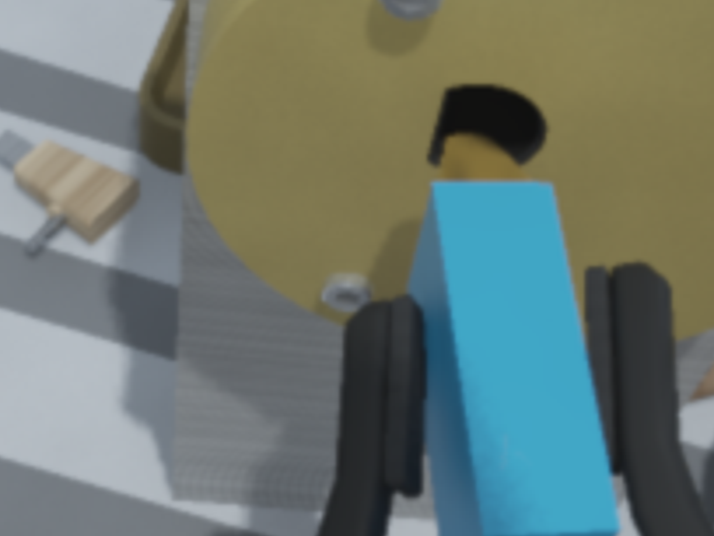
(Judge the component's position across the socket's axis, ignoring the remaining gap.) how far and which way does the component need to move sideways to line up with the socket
1.6 mm right

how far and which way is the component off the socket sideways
1.6 mm left

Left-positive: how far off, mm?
1.6 mm

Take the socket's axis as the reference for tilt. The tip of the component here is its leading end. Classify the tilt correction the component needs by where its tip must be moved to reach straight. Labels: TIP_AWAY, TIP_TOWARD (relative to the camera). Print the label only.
TIP_AWAY

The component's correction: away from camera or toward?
Away from the camera.

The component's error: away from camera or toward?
Toward the camera.

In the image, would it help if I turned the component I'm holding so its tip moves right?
Yes
